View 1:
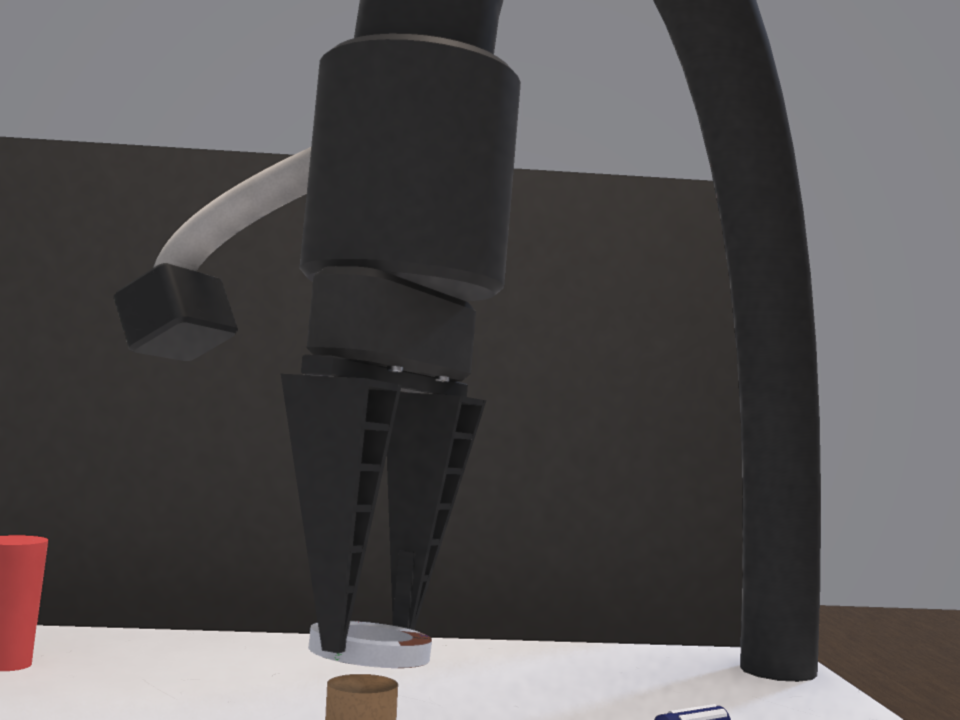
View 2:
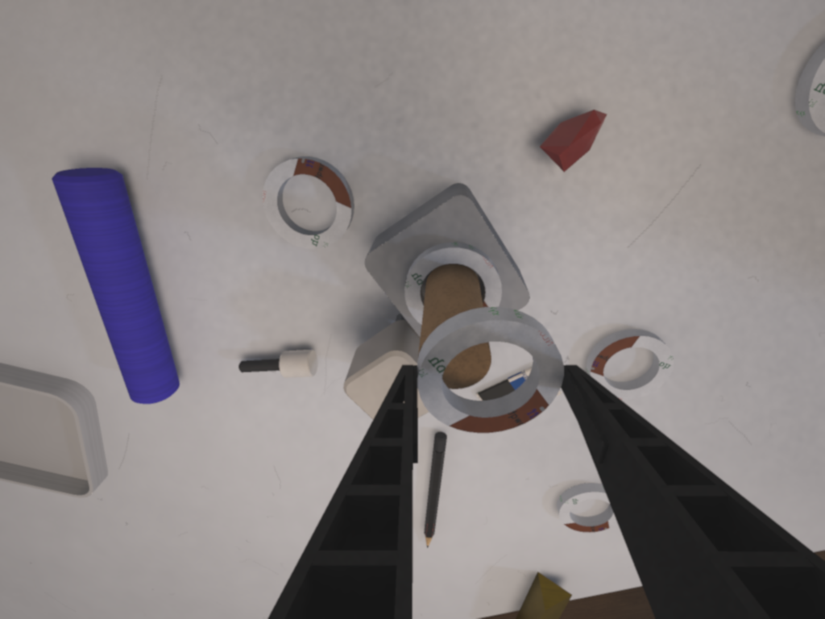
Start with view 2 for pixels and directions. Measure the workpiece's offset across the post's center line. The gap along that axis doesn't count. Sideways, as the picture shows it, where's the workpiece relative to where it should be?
Too far right
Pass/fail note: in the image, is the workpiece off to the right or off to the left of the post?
Off to the right
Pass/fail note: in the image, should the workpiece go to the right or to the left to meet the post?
To the left
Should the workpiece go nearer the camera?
No
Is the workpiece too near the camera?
Yes
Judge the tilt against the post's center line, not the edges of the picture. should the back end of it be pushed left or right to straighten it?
left
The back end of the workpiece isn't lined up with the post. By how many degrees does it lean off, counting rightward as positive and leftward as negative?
+5°
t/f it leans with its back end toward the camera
false
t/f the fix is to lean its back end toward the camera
true
